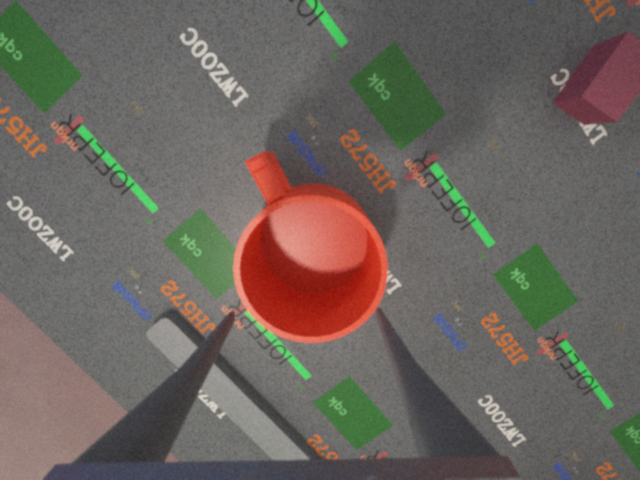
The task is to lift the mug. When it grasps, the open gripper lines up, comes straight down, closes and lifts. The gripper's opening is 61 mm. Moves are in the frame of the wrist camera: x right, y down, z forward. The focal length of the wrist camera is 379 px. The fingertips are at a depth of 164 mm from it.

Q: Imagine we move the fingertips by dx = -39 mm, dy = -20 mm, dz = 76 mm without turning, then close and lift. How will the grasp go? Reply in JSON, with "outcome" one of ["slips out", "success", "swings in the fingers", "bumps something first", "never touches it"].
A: {"outcome": "success"}

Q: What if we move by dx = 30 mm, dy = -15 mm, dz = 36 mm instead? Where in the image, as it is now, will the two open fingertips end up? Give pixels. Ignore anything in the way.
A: [307, 273] and [423, 270]

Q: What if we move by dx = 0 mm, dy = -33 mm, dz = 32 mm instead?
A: [249, 240] and [366, 236]

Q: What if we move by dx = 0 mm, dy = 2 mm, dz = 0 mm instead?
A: [235, 320] and [376, 317]

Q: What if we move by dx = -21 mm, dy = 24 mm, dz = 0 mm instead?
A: [186, 370] and [327, 367]
